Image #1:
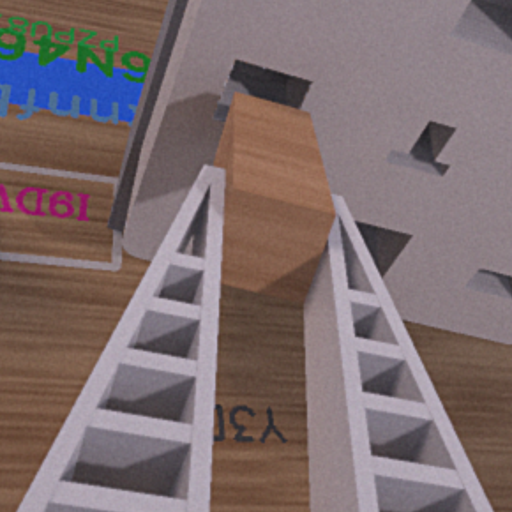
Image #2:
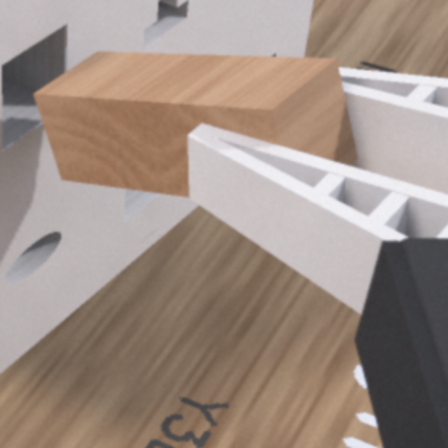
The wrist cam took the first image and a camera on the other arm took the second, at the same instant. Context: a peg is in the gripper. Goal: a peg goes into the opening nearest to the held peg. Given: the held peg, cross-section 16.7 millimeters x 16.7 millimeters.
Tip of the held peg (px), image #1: (261, 137)
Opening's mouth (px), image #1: (261, 100)
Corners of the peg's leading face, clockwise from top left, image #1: (234, 91), (309, 112), (286, 181), (213, 161)
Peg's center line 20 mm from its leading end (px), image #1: (264, 174)
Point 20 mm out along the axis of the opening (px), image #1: (257, 163)
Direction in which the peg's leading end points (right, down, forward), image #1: [-0.03, -0.36, 0.93]
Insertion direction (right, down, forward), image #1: [0.03, -0.68, 0.74]
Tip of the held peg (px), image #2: (79, 115)
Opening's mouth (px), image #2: (35, 87)
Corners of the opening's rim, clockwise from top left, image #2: (2, 66), (66, 25), (64, 107), (3, 149)
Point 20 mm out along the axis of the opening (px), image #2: (126, 129)
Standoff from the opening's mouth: 9.1 mm
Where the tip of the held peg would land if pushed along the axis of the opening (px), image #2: (39, 96)
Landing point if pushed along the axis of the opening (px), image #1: (262, 110)
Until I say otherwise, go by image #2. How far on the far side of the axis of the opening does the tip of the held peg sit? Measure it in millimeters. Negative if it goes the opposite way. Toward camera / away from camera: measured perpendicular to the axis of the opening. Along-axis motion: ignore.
2.6
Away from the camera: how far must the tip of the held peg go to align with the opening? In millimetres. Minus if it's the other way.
-2.6
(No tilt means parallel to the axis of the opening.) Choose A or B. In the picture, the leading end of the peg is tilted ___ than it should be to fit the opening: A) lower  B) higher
A
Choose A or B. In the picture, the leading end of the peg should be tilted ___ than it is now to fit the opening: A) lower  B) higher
B
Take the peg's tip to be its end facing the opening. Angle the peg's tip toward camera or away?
toward
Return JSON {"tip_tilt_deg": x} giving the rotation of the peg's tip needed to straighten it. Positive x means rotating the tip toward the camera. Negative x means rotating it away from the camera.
{"tip_tilt_deg": 17}
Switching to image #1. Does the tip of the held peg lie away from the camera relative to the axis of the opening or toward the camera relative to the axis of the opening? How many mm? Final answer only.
2.8 mm away
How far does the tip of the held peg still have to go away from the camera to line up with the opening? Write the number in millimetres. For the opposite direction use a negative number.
-2.8
